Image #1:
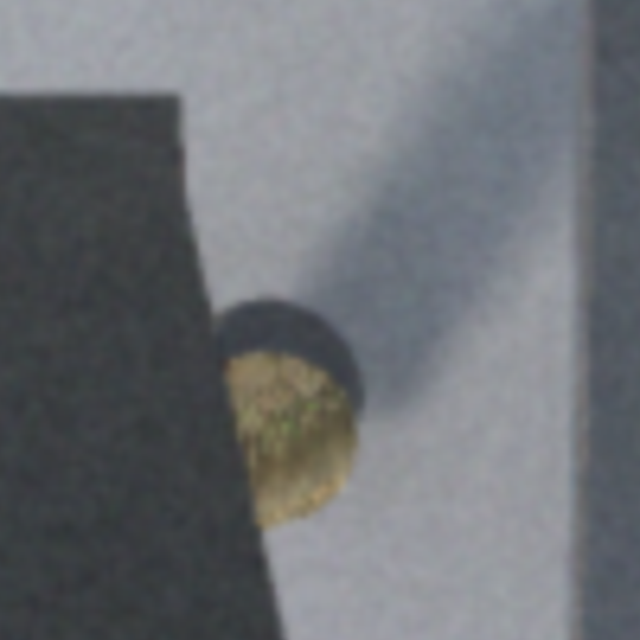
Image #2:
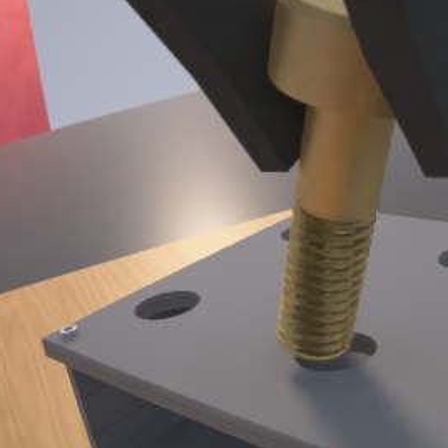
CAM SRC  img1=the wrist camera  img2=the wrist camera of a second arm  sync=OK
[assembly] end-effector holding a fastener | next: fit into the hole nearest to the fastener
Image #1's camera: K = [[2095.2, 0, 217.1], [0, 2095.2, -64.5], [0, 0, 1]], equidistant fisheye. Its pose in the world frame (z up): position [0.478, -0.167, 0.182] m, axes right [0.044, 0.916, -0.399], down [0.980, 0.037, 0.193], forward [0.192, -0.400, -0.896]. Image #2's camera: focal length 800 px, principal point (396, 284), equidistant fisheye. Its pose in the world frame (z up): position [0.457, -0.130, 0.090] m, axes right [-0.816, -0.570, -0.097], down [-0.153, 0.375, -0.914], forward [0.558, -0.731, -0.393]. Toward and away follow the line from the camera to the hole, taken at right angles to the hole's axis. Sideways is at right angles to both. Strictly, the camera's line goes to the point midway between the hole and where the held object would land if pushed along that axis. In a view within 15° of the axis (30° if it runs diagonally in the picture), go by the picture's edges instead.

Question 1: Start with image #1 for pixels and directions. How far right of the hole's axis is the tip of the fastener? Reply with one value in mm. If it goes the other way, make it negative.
3.7

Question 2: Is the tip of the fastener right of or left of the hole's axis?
Right

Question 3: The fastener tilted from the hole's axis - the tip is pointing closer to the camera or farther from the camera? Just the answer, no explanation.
Farther

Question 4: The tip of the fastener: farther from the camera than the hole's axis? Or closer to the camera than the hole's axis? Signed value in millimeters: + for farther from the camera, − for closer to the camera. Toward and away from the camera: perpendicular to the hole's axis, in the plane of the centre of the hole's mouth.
2.4

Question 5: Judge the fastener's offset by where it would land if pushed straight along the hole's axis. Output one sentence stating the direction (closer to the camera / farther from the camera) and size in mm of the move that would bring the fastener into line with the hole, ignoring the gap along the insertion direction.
Move it 2.4 mm closer to the camera.

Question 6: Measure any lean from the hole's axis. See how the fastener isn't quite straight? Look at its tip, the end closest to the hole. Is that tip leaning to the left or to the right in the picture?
Right
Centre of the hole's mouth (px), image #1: (278, 383)
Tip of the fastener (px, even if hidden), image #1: (281, 437)
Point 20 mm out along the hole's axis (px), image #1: (190, 471)
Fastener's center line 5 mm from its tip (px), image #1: (262, 440)
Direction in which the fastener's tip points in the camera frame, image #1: [0.38, 0.16, 0.91]
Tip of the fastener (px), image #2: (314, 337)
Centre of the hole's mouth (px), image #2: (335, 350)
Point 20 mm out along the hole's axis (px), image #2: (322, 260)
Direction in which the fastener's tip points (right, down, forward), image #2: [-0.18, 0.80, 0.57]
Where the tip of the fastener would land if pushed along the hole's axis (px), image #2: (315, 349)
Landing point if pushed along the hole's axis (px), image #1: (291, 426)

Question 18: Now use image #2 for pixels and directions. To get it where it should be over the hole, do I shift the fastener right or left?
right

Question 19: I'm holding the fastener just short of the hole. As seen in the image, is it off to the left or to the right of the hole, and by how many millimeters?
To the left, 3.9 mm

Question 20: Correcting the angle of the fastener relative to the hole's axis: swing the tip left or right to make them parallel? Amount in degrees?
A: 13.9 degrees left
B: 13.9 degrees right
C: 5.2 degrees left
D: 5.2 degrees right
B
